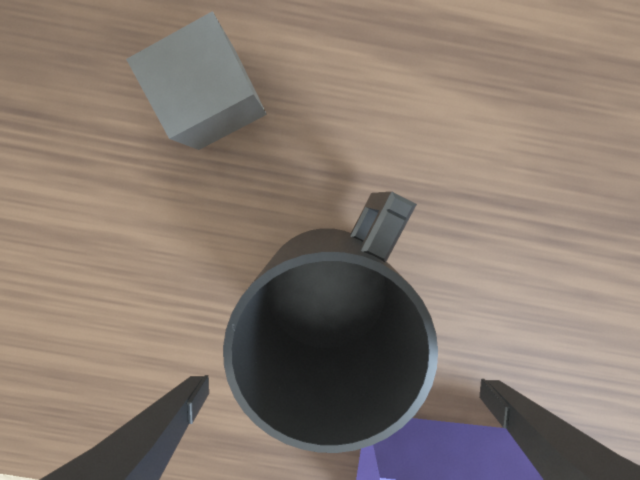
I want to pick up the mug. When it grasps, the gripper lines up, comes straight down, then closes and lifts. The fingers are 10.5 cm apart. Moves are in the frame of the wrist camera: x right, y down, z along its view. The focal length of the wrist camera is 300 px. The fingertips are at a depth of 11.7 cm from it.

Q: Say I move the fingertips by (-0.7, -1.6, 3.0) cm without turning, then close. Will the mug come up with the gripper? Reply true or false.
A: true

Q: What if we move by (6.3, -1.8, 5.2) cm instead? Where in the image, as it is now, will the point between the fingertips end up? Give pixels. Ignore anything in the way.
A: (448, 309)

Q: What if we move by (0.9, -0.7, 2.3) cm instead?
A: (359, 347)

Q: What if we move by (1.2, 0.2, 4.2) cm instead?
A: (360, 351)

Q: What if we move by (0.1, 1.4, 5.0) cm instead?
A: (338, 366)
